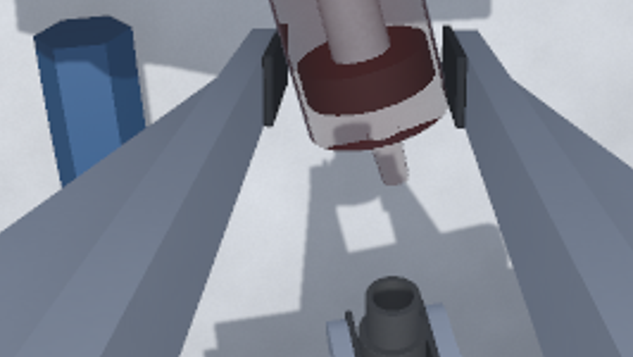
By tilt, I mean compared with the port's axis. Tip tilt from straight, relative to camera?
11° toward the camera.
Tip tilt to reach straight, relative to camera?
11° away from the camera.
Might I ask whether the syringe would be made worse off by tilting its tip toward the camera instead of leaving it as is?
Yes
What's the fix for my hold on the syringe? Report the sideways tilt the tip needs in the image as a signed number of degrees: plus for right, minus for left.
-13°
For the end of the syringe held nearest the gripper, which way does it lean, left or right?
left
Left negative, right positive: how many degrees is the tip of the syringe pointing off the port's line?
13°
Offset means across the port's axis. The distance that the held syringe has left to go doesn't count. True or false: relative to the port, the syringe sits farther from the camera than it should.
True
